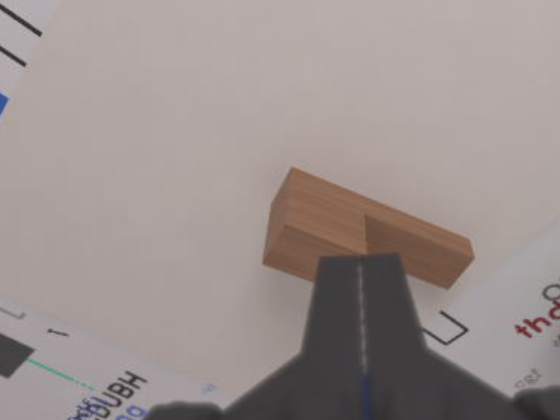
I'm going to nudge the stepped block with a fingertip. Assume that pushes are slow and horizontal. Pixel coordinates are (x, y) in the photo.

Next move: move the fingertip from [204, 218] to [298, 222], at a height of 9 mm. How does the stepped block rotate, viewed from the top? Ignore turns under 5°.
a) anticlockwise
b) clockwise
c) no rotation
b
